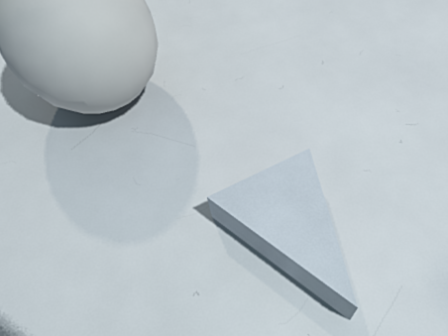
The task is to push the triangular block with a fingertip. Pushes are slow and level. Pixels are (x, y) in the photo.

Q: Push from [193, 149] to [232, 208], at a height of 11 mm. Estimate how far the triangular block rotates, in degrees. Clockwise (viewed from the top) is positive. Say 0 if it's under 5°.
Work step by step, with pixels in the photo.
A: In the photo, it goes mostly down.
The center of mass is at [288, 221].
The push's line passes left of the center of mass.
Pushing down, left of the center of mass, turns it counterclockwise.
Answer: -25
